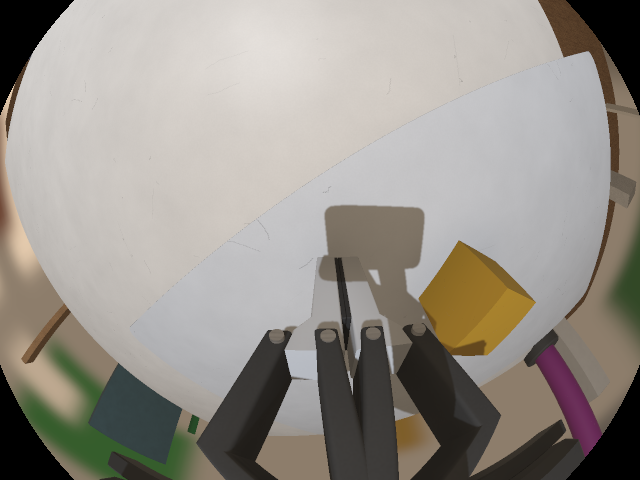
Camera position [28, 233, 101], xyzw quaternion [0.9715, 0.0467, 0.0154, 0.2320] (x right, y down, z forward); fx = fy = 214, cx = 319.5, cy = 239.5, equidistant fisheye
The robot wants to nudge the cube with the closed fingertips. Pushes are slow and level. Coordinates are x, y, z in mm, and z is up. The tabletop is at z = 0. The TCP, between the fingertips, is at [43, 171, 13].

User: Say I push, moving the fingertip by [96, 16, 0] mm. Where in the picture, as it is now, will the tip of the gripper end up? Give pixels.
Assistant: [488, 257]

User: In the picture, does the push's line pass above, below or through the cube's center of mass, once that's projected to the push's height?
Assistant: Above it

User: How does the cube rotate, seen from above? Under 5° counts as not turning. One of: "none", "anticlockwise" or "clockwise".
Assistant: clockwise

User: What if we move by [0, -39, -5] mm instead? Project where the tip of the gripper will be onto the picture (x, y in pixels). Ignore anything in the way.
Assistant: [327, 318]

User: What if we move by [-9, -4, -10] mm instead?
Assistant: [319, 268]

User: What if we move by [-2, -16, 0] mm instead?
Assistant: [328, 297]

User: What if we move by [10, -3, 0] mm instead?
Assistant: [355, 280]

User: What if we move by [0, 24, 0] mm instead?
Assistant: [344, 231]

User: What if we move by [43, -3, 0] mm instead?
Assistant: [411, 282]
